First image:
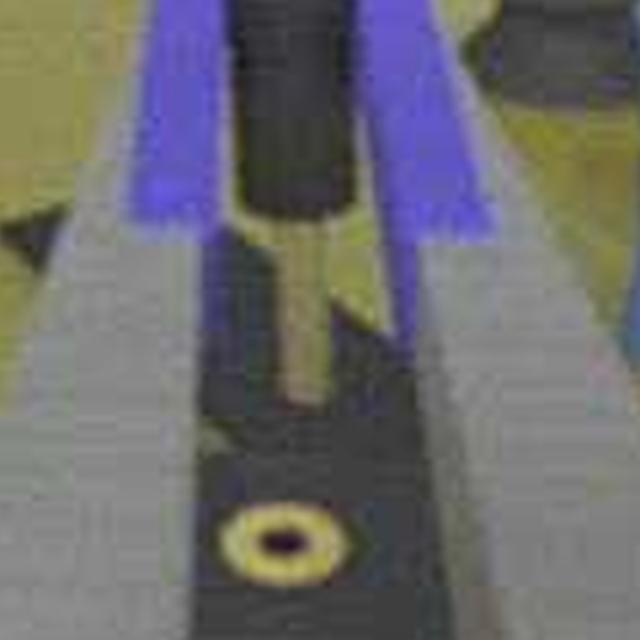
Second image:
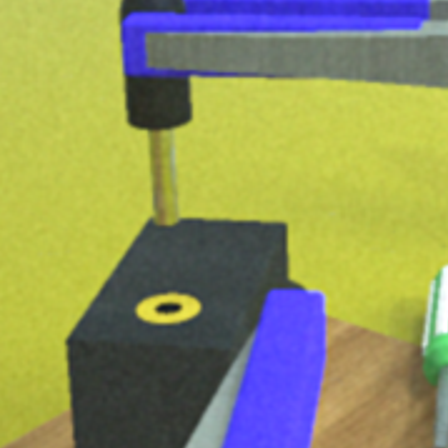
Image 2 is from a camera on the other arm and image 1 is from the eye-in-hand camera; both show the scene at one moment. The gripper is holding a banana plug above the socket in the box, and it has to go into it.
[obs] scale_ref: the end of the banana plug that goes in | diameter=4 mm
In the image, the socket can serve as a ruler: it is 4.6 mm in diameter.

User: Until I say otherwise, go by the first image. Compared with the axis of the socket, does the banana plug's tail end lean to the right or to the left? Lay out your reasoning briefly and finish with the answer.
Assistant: Leading end at (308, 395)
30 mm back along its center line: (289, 56)
If it were straight, that would be at (306, 55)
The difference has a component of 16.5 px to the left
At about 12.55 px/mm, that's 16.5 / 12.55 = 1.3 mm
Its tail end leans asin(1.3 / 30) = 2° that way, so its leading end points to the right
So: left
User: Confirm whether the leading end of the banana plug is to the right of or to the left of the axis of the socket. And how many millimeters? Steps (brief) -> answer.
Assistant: Leading end at (308, 395), socket at (283, 542)
Gap along the axis ≈ 13.8 mm
Pushed straight in, it lands at (309, 543)
Its miss has a component of 26.4 px to the right
Scale that way ≈ 11.87 px/mm
Offset = 26.4 / 11.87 = 2.2 mm
So: right, 2.2 mm
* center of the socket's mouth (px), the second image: (168, 308)
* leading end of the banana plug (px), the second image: (166, 223)
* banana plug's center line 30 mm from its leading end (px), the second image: (155, 45)
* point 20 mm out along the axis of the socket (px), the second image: (161, 192)
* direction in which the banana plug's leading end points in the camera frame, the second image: [0.02, 0.94, 0.34]
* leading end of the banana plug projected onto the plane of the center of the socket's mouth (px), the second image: (171, 302)
